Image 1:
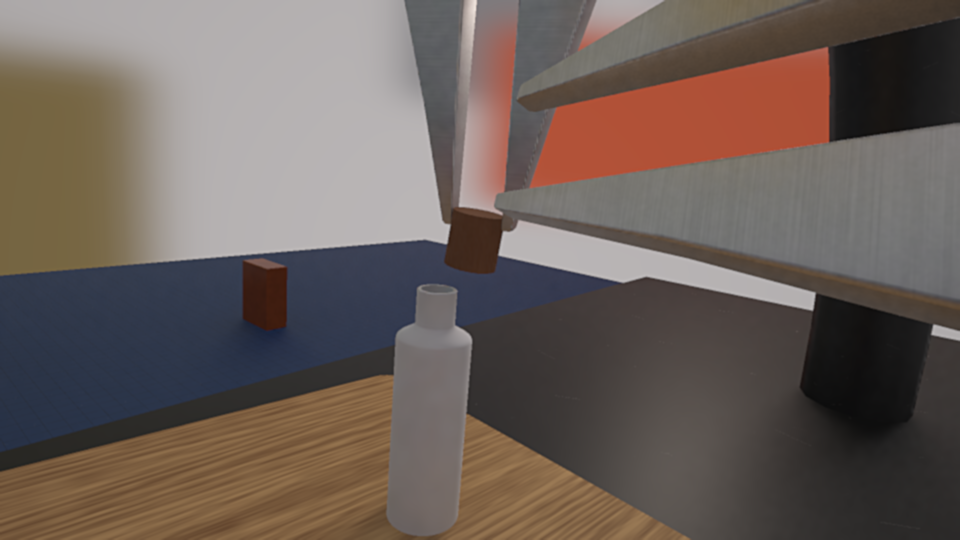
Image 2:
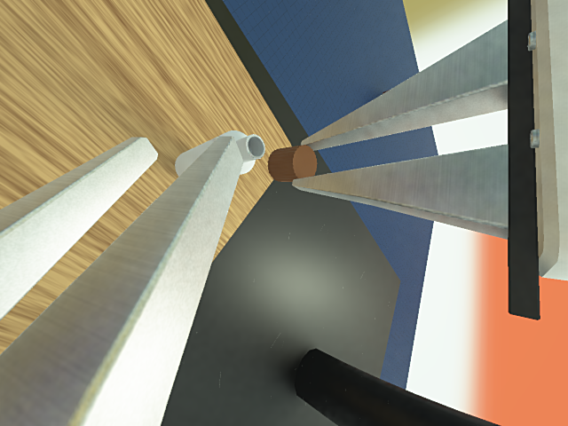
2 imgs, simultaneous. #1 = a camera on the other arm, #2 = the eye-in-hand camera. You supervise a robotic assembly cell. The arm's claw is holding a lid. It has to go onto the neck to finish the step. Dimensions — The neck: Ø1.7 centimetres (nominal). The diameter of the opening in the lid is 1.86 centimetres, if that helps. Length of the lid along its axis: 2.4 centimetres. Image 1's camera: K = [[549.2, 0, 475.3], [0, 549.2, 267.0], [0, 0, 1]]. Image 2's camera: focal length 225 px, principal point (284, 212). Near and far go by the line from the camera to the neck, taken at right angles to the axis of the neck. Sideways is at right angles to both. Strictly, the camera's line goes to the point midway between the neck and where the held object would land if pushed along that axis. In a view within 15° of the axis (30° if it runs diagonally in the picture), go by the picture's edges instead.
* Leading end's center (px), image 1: (469, 266)
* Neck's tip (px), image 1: (437, 289)
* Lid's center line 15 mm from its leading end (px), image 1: (475, 233)
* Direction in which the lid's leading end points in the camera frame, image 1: [-0.18, 0.95, 0.24]
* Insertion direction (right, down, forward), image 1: [-0.08, 0.98, 0.19]
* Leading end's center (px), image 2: (280, 165)
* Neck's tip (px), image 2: (256, 146)
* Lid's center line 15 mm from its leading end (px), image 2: (295, 164)
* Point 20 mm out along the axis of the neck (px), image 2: (275, 140)
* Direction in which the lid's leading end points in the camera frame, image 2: [-0.68, -0.10, 0.73]
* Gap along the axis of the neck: 8.1 mm
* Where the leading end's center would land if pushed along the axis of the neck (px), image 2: (272, 167)
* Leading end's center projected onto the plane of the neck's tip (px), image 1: (468, 283)
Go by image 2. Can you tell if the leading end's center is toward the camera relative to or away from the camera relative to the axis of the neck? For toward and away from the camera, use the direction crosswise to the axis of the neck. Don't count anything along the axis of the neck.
Away
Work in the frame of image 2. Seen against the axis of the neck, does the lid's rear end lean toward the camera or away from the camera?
Toward
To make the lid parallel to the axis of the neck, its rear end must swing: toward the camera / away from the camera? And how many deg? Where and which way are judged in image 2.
4° away
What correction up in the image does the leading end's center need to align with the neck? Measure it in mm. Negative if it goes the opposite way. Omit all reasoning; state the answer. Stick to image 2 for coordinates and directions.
16.7
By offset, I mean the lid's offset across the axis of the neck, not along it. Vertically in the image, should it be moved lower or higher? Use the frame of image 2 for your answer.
Higher
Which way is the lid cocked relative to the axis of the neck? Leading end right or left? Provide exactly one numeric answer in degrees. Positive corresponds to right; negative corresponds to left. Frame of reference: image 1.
-6
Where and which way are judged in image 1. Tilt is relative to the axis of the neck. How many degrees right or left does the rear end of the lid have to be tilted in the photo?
6° left.
